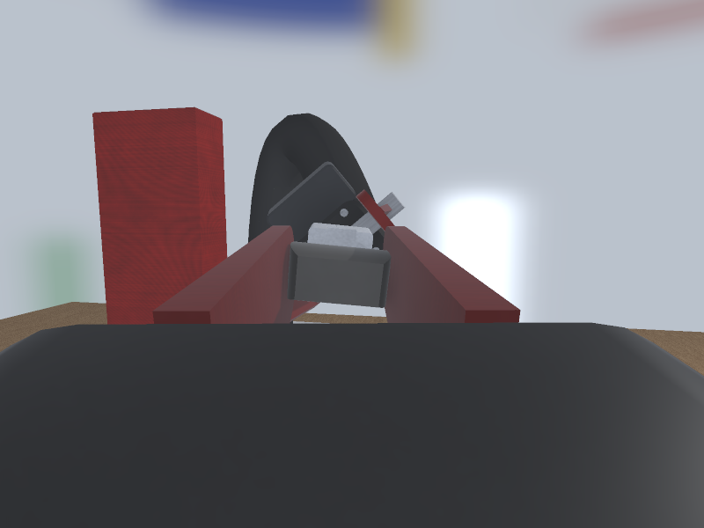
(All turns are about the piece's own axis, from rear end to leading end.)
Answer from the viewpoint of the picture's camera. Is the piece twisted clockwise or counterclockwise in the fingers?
clockwise
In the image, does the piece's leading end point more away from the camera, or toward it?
away
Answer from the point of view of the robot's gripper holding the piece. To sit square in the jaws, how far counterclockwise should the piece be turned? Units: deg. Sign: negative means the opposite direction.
5.5
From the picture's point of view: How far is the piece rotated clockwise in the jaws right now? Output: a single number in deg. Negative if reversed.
5.5
